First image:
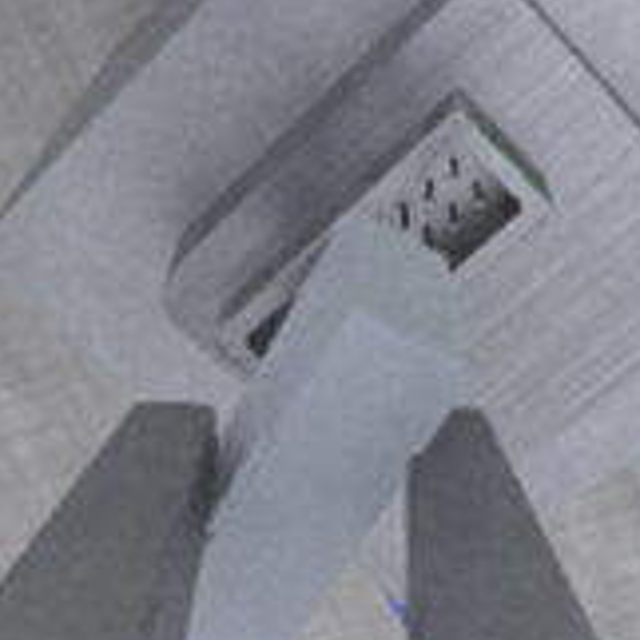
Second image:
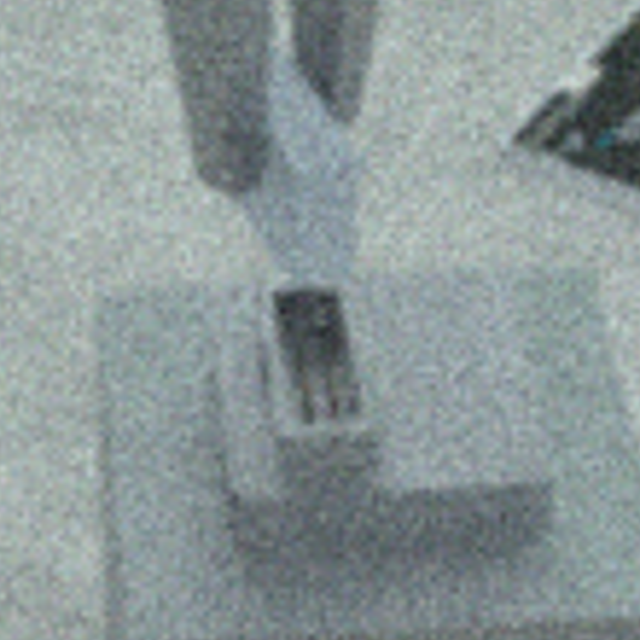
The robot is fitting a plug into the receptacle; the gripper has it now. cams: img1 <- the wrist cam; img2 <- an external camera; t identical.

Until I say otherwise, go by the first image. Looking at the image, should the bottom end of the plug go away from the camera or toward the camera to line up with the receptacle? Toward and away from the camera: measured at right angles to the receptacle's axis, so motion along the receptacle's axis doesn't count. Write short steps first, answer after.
The first image: leading end at (311, 380), receptacle at (379, 276)
The second image: leading end at (281, 219), receptacle at (316, 354)
Let g be the gap along the axis, d the offset away from the first image's camera, and s the offset to the right in the first image
s ≈ -6.8 mm
In the first image it looks 10.4 mm out along the axis: 0.41 g + 0.91 d + 0.05 s = 10.4
In the second image it looks 21.7 mm out along the axis: 0.8 g - 0.4 d + 0.45 s = 21.7
Solving: g = 30.1 mm, d = -1.7 mm
Answer: Away
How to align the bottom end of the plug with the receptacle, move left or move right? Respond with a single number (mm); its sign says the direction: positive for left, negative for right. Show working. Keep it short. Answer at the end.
Leading end at (311, 380), receptacle at (379, 276)
Gap along the axis ≈ 30.2 mm
Pushed straight in, it lands at (323, 260)
Its miss has a component of 56.7 px left
Scale that way ≈ 8.29 px/mm
Offset = 56.7 / 8.29 = 6.8 mm
Answer: -6.8
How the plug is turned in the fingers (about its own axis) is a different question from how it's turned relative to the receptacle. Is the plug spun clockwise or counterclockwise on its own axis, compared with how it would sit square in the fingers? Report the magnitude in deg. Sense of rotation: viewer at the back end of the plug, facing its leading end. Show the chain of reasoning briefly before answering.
Across its leading end, its midline runs from (262, 358) to (359, 402)
Square in the fingers, that would run from (256, 380) to (366, 381)
So it's rolled about 28° clockwise
Answer: Clockwise, 28°
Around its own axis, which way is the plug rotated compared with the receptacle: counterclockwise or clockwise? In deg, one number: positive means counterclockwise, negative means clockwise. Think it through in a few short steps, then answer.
Across its leading end, its midline runs from (262, 358) to (359, 402)
Matched to the receptacle, that would run from (271, 346) to (350, 413)
So it's rolled about 17° counterclockwise
Answer: 17
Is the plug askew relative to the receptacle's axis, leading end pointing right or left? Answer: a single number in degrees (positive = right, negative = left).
-1
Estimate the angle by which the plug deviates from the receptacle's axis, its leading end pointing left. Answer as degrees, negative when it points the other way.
1
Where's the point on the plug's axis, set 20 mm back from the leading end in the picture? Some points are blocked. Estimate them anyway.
(305, 496)
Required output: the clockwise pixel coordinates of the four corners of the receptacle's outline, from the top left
(239, 341), (460, 139), (527, 207), (307, 399)
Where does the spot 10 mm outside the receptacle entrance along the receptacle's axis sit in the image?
(379, 312)
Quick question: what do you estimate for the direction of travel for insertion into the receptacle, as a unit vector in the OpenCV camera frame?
[-0.03, -0.50, 0.87]
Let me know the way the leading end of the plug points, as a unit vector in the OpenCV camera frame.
[-0.05, -0.52, 0.85]
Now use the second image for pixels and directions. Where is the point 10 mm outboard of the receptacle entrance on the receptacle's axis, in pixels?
(316, 305)
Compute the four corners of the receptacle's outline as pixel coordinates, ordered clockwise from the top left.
(271, 290), (338, 286), (363, 420), (292, 424)
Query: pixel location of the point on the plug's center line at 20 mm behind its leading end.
(285, 117)
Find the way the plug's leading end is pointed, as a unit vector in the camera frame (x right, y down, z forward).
[-0.02, 0.84, 0.54]
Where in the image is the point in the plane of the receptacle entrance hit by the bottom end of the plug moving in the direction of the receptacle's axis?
(281, 368)
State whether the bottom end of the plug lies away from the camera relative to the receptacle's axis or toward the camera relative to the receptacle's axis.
Toward
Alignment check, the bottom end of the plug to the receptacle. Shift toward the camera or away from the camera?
Away
